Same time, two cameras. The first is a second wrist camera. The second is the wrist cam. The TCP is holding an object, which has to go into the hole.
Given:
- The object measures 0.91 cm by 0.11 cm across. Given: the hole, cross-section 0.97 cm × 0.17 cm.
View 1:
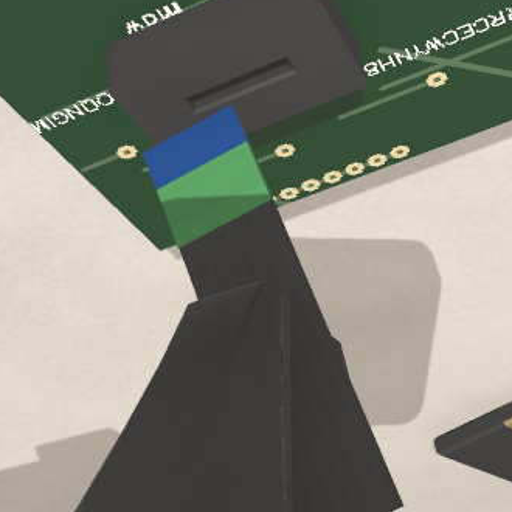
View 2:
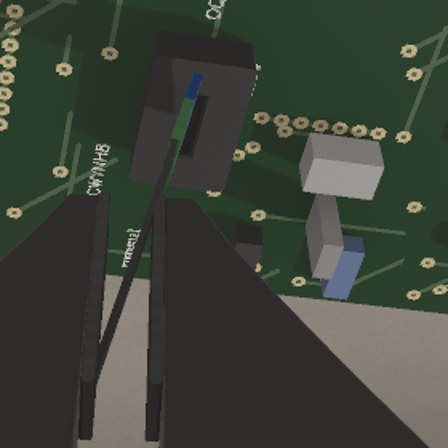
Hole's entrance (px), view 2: [191, 127]
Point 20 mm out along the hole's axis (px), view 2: [193, 257]
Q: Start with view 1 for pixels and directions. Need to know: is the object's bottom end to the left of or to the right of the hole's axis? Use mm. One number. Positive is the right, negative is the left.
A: -5
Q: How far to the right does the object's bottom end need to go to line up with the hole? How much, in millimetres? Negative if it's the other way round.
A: +5
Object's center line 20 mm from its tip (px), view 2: [142, 239]
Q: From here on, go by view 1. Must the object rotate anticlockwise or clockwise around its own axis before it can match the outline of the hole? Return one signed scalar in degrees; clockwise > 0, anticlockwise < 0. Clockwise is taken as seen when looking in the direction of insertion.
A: -1
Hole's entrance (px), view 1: [239, 86]
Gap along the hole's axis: 2 mm
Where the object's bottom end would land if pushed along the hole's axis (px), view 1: [187, 117]
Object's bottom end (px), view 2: [191, 99]
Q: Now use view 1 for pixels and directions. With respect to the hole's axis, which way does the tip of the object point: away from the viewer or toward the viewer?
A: Toward
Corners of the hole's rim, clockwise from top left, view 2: [191, 95], [206, 97], [190, 157], [176, 155]
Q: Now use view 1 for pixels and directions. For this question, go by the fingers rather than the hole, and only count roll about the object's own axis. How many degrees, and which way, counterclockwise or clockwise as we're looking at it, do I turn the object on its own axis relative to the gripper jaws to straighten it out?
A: 7 degrees counterclockwise
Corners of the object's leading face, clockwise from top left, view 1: [142, 153], [231, 104], [235, 109], [148, 157]
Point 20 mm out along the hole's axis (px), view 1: [265, 276]
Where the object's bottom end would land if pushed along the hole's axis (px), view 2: [190, 89]
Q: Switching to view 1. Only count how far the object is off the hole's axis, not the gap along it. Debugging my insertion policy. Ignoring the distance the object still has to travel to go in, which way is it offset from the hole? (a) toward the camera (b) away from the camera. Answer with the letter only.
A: b
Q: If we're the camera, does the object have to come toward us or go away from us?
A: toward us
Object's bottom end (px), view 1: [189, 131]
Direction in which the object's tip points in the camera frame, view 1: [-0.35, -0.83, 0.43]
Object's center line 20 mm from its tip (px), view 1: [267, 329]
